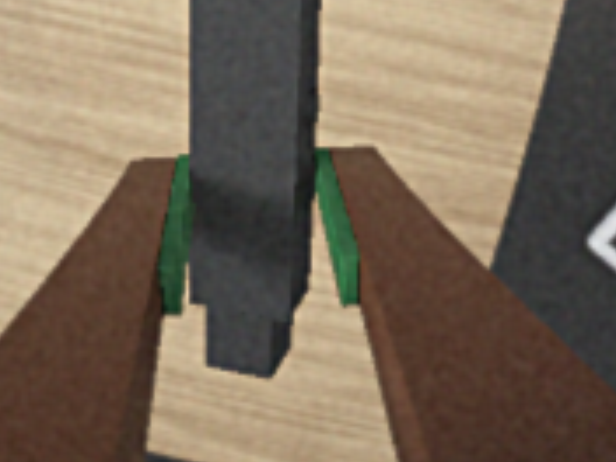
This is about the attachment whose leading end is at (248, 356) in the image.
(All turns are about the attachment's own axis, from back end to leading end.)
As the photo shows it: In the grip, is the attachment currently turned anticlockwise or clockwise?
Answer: Clockwise
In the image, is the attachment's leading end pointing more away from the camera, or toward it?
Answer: Away
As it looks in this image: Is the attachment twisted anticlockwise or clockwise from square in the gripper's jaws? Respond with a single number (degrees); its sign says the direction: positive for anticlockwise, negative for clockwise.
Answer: -20
